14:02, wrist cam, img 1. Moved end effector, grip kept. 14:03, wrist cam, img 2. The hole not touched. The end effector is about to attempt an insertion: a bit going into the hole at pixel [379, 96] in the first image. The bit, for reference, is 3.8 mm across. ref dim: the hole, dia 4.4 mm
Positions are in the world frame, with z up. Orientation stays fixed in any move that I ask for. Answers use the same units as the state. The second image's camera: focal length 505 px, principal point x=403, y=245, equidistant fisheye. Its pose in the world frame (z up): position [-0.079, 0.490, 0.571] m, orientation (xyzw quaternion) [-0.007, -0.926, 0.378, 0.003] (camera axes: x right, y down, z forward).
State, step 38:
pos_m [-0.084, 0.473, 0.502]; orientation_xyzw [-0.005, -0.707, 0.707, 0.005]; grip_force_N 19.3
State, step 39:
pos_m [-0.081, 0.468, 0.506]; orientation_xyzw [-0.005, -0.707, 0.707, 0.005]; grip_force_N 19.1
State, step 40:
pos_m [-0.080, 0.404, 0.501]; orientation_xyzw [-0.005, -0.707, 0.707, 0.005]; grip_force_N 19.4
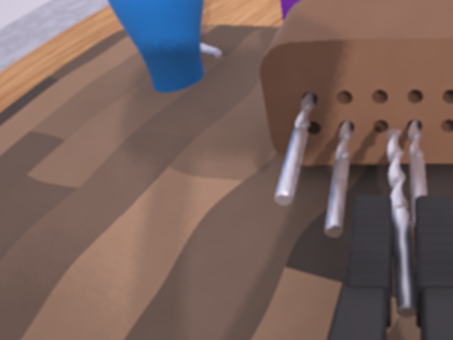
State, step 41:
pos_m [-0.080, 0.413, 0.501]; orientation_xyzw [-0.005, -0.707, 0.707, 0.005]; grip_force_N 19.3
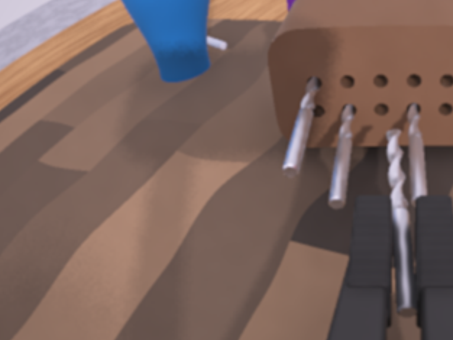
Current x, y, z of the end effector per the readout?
[-0.080, 0.413, 0.501]

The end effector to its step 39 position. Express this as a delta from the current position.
[-0.001, 0.055, 0.005]

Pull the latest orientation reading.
[-0.005, -0.707, 0.707, 0.005]

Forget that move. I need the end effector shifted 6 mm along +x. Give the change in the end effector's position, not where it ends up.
[0.006, 0.000, 0.000]
